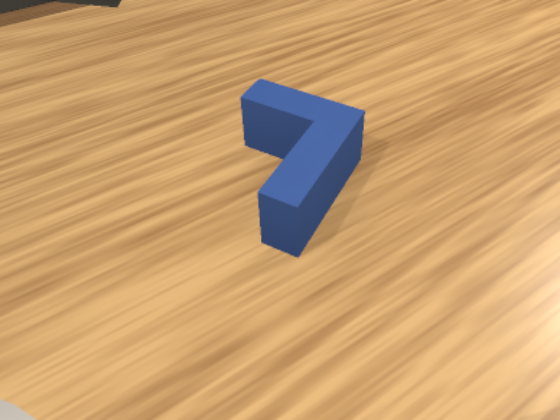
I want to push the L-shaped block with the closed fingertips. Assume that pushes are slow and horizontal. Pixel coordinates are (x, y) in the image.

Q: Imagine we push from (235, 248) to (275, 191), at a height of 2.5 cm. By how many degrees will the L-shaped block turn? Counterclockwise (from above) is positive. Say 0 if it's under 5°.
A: 0

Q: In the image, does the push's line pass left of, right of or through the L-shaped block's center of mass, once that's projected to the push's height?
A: Through it

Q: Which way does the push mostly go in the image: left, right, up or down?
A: up
